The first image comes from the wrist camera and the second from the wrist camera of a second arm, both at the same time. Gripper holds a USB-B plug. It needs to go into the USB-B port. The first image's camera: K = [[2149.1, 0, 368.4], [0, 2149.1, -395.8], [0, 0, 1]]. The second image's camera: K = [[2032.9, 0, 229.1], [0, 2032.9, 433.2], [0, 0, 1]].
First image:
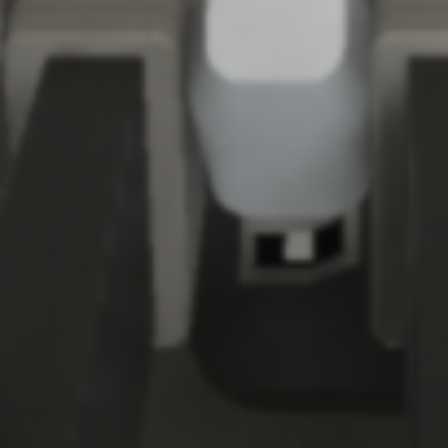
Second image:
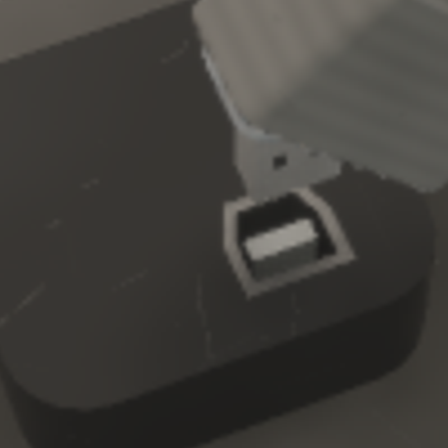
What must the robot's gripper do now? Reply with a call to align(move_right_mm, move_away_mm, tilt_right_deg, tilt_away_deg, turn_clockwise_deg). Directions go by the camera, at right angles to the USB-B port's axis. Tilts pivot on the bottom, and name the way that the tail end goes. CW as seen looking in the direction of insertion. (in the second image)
align(0.0, 0.0, 0, 0, 0)
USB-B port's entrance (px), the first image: (299, 219)
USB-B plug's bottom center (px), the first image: (296, 183)
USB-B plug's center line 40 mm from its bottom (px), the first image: (277, 35)
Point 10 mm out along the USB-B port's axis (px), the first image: (296, 191)
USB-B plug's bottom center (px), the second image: (281, 157)
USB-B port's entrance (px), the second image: (280, 234)
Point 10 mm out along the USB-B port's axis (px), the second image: (281, 176)
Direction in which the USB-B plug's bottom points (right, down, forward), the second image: [0.02, 0.42, 0.91]
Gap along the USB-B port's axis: 13.0 mm
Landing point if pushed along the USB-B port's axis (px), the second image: (280, 234)
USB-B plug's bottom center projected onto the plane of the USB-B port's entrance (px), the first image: (299, 218)
